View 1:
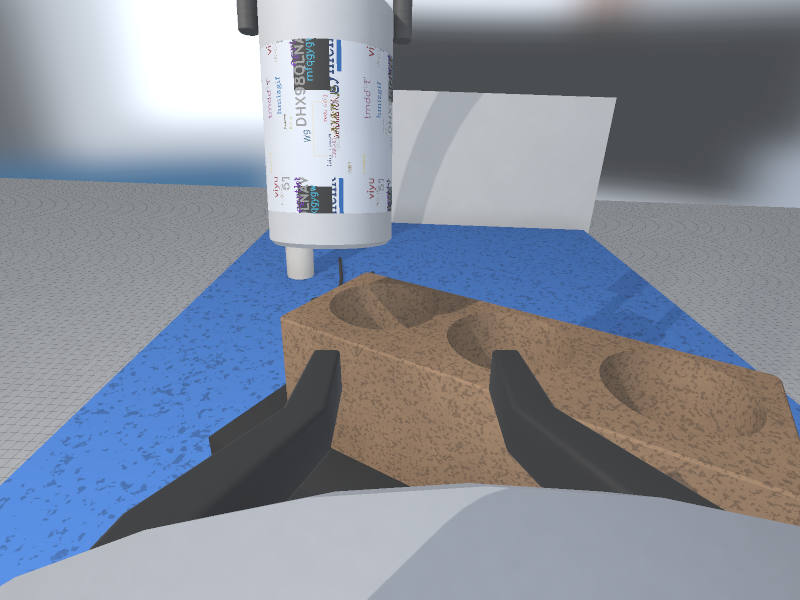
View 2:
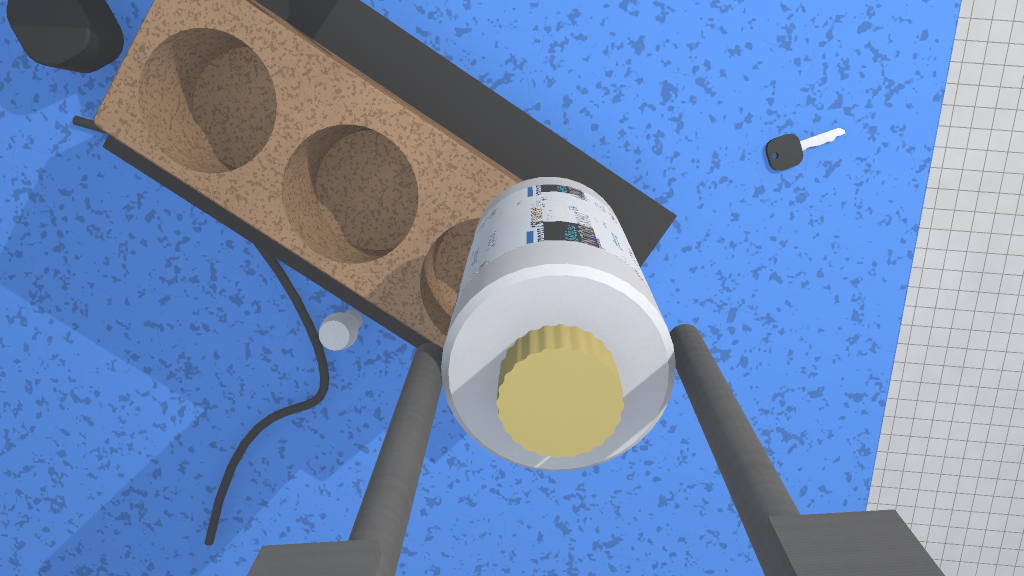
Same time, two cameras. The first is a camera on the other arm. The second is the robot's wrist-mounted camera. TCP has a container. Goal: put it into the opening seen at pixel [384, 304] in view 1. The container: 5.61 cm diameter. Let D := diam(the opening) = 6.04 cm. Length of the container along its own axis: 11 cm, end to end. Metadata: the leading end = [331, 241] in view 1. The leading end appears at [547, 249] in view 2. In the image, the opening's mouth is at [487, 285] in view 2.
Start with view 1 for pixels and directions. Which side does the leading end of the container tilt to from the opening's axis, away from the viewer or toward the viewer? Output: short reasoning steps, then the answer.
If it were straight, the container would be seen about 73° from end-on
It's seen about 83° from end-on
Its tail end leans 83 - 73 = 10° away from the viewer, so its leading end points toward the viewer
Answer: toward
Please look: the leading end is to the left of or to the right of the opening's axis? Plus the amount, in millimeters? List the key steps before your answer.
Leading end at [331, 241], opening at [384, 304]
Gap along the axis ≈ 42.2 mm
Pushed straight in, it lands at [334, 321]
Its miss has a component of 50.2 px to the left
Scale that way ≈ 1.89 px/mm
Offset = 50.2 / 1.89 = 26.6 mm
Answer: 26.6 mm left
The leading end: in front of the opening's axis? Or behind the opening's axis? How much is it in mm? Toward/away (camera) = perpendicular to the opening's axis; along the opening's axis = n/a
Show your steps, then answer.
Leading end at [331, 241], opening at [384, 304]
Gap along the axis ≈ 42.2 mm
Pushed straight in, it lands at [334, 321]
Its miss has a component of 17.0 px toward the viewer
Scale that way ≈ 0.83 px/mm
Offset = 17.0 / 0.83 = 20.5 mm
Answer: 20.5 mm in front
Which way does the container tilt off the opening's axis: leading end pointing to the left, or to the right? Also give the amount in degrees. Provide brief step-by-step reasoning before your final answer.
Leading end at [331, 241]
50 mm back along its center line: [329, 129]
If it were straight, that would be at [328, 128]
The difference has a component of 0.3 px to the left
At about 2.32 px/mm, that's 0.3 / 2.32 = 0.1 mm
Its tail end leans asin(0.1 / 50) = 0° that way
Answer: 0°
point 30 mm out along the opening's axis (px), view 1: [385, 252]
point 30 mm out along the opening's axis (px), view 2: [481, 298]
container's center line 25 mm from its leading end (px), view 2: [549, 272]
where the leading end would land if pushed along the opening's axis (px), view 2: [546, 237]
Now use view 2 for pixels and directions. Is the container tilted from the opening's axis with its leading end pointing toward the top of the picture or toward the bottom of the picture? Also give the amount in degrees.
11° up
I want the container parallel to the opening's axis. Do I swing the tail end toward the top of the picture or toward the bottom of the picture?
up
